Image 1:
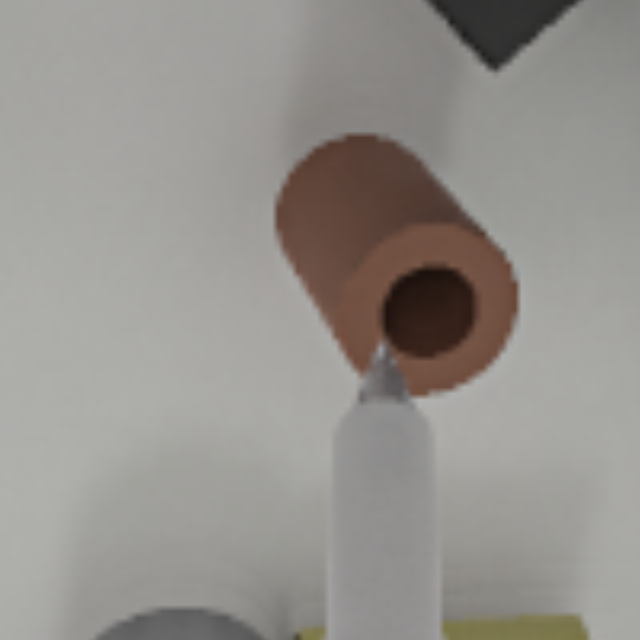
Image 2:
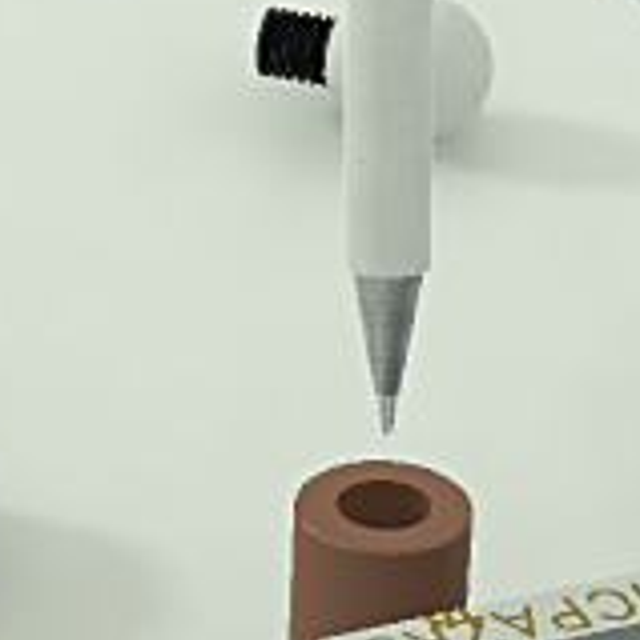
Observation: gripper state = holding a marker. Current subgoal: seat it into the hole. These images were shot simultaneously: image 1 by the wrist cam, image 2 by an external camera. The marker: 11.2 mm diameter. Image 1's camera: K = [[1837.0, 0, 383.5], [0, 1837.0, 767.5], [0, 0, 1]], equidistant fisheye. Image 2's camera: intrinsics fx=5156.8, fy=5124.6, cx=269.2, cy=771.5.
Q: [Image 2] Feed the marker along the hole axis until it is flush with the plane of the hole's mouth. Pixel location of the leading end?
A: [384, 474]
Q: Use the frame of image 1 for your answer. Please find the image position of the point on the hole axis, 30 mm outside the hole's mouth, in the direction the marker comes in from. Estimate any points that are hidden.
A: [504, 415]
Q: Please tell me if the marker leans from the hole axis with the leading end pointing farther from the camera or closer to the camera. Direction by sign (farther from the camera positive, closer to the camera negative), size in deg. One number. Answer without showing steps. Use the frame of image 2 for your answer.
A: -15
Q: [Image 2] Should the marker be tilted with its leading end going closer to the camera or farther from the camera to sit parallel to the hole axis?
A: farther
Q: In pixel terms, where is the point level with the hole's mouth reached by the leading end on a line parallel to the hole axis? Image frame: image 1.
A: [370, 325]
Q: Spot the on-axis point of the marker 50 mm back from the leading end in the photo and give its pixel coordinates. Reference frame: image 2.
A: [388, 58]
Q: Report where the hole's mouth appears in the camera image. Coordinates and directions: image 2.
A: [383, 504]
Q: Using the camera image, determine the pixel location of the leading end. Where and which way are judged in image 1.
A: [383, 346]
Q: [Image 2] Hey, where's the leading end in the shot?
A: [387, 433]
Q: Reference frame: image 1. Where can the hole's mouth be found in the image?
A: [429, 312]
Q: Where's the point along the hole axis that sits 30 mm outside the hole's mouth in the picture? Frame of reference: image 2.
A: [395, 305]
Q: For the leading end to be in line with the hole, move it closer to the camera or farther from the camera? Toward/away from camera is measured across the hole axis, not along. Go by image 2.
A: closer
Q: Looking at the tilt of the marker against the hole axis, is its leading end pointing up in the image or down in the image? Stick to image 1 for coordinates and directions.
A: up
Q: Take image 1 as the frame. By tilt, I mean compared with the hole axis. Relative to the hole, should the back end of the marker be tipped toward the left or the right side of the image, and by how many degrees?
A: Toward the right side, 15 degrees
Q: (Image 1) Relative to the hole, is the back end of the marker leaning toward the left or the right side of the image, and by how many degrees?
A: Toward the left side, 15 degrees
